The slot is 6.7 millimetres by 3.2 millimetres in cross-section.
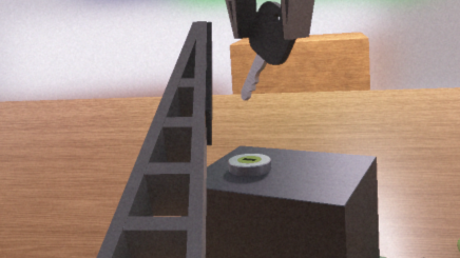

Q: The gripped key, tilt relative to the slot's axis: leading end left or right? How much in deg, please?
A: 23 degrees left
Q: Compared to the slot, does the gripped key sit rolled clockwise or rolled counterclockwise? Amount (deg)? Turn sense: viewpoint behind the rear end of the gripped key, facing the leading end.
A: Unclear from this view: somewhere between 54 degrees clockwise and 15 degrees clockwise. A closer look or another angle would help.
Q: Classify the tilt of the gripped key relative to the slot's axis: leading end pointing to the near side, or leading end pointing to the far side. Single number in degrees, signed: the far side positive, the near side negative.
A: +20
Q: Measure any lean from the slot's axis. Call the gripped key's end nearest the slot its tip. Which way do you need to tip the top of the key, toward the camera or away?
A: away
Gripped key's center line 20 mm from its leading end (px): x=259, y=64
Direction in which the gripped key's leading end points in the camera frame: [-0.32, 0.84, 0.43]
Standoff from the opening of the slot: 31 mm
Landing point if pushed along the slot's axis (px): x=248, y=160
